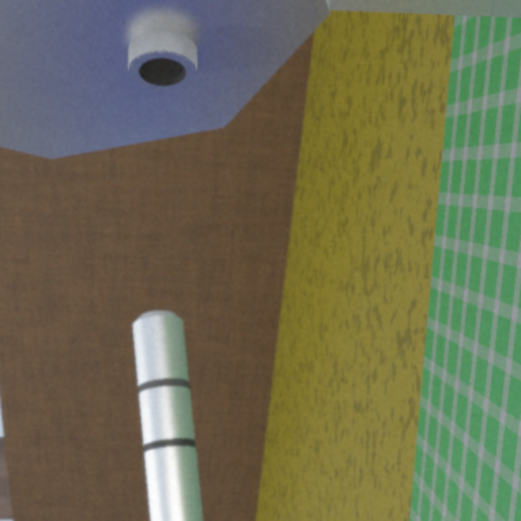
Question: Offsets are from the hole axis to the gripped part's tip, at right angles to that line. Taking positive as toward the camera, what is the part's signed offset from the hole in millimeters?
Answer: +4 mm

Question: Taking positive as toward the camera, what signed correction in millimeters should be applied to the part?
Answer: -4 mm

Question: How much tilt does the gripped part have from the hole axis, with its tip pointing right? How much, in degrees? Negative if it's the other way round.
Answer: -6

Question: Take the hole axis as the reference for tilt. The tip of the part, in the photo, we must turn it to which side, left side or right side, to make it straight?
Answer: right

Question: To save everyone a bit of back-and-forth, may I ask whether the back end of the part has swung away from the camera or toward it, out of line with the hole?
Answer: Away

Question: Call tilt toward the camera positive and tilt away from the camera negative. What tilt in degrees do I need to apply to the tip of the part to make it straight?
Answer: -2°
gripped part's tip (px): [157, 316]
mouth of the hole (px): [162, 72]
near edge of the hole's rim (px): [162, 57]
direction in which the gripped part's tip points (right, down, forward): [-0.10, -0.98, 0.20]
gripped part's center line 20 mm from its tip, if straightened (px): [153, 470]
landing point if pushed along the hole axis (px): [162, 55]
